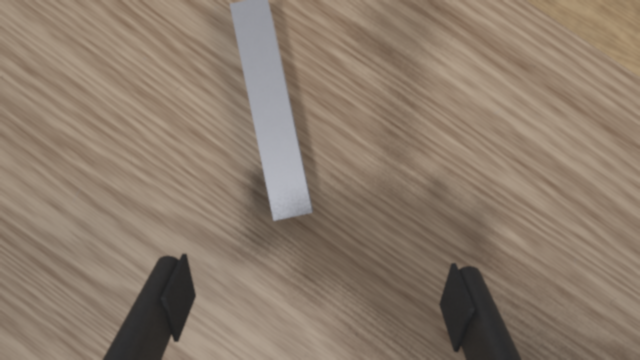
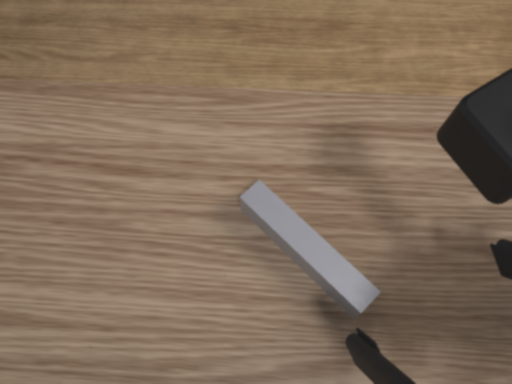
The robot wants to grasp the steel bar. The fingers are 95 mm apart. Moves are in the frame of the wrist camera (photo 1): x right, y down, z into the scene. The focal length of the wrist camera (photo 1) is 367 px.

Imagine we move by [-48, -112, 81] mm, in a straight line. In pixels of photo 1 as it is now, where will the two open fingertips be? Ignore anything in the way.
[158, 52] and [317, 57]

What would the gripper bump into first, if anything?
Nothing

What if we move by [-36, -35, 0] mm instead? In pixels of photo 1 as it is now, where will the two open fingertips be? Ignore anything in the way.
[97, 182] and [349, 190]

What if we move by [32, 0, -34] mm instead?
[262, 306] and [599, 318]
